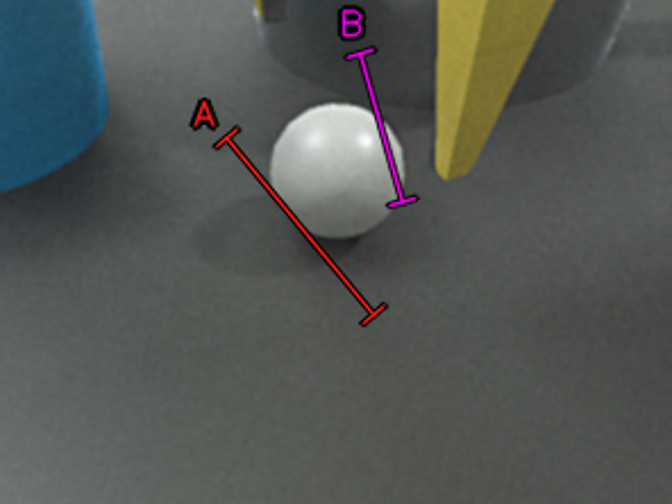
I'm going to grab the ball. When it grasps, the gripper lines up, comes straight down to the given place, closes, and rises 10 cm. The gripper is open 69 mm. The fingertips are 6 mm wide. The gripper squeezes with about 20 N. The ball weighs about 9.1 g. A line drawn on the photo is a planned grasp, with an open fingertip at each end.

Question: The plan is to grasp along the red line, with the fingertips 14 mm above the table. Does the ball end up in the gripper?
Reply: No
